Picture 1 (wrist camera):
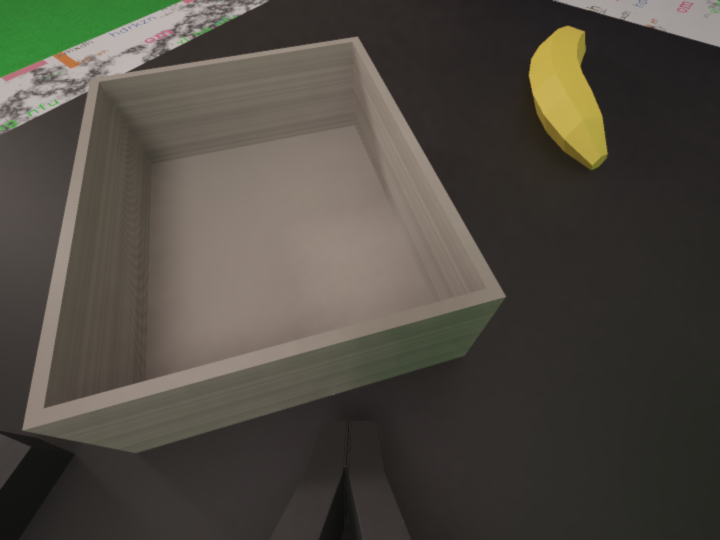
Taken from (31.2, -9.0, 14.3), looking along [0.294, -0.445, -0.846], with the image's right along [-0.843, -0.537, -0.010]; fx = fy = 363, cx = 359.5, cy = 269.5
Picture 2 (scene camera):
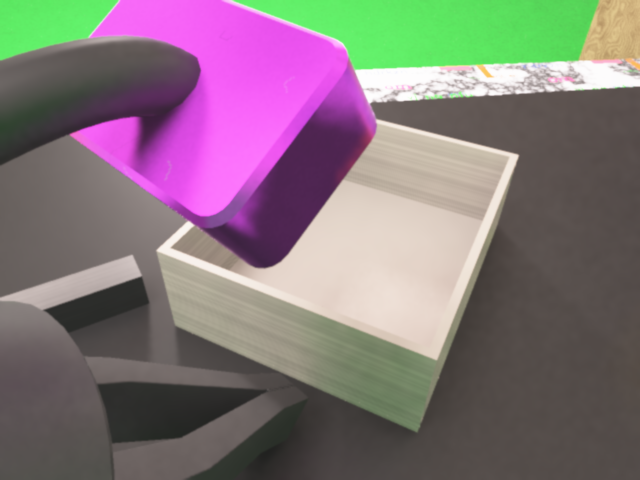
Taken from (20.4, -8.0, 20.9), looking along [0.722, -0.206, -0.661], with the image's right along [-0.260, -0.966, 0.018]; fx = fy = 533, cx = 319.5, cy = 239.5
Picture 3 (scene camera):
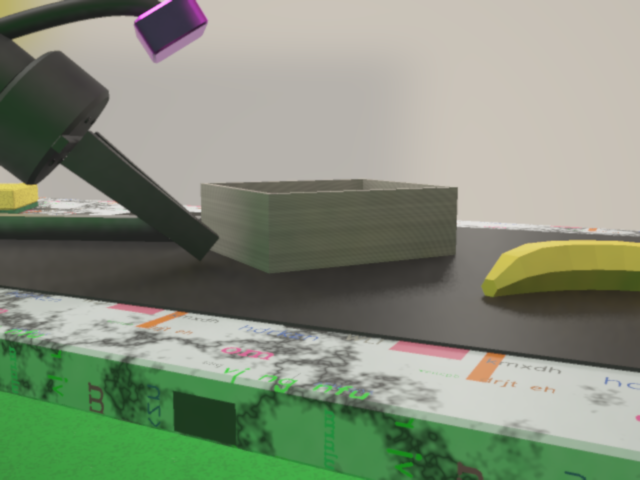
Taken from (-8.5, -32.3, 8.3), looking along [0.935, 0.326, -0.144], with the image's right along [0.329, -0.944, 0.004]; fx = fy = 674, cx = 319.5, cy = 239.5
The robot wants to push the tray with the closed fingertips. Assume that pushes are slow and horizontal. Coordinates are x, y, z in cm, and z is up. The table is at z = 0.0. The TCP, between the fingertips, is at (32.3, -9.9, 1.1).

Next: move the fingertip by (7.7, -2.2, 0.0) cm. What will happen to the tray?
It slides, and turns clockwise by about 20° (seen from above).

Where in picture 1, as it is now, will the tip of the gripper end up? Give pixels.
(225, 289)

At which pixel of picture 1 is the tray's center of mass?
(270, 220)
